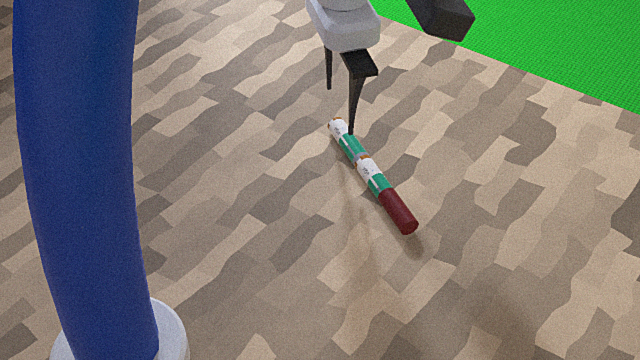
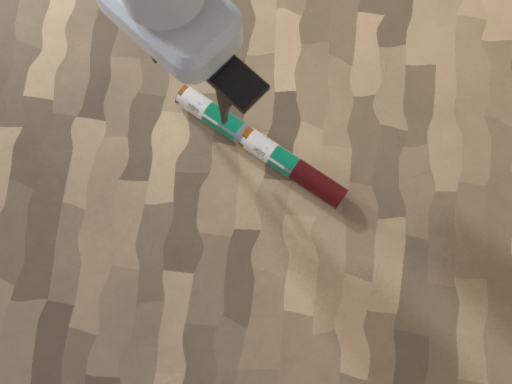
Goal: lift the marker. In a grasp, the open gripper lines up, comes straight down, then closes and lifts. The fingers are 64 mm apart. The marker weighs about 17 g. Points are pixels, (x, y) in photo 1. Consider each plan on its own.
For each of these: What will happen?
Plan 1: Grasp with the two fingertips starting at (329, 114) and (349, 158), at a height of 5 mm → A finger hits the marker on the way in.
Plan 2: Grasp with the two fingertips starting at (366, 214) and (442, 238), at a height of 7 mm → A finger catches its edge, and pushes it aside.
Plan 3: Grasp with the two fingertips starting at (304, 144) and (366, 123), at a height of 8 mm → It's held firmly, and lifts cleanly.
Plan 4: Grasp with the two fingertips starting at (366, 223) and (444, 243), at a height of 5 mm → It slips out as the fingers close.
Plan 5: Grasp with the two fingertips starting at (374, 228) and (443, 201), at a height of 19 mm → The fingers miss it, and close on air.
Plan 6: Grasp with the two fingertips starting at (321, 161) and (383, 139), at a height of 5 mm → It's held firmly, and lifts cleanly.
